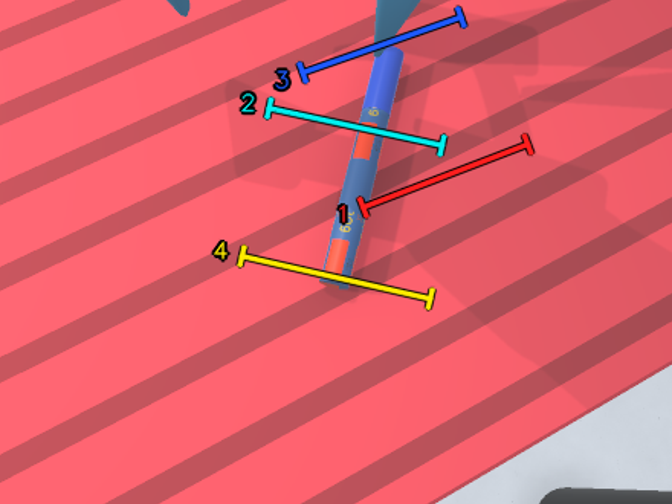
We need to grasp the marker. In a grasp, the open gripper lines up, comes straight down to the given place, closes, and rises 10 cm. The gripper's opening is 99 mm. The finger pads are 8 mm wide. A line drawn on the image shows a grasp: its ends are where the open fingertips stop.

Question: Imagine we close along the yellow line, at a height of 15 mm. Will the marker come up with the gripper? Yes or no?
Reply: No
